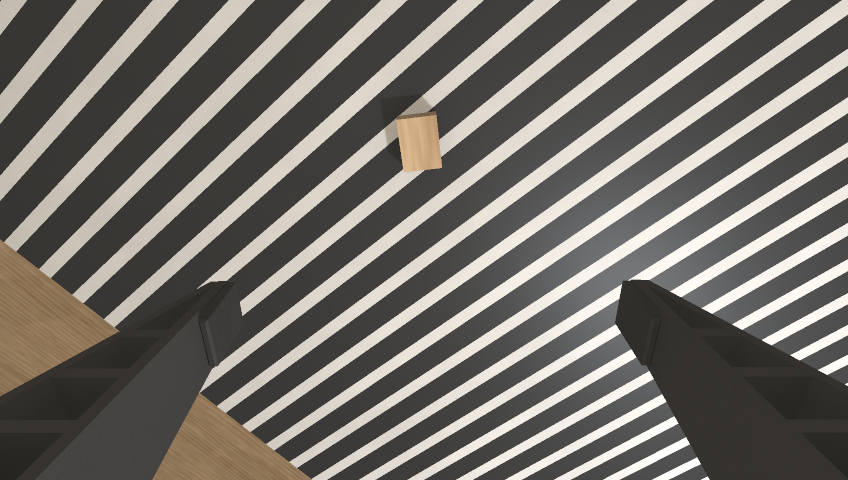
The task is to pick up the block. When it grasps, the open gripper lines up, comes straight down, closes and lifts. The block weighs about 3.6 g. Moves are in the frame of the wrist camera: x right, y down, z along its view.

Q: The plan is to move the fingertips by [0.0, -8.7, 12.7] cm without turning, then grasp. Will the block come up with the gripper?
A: No
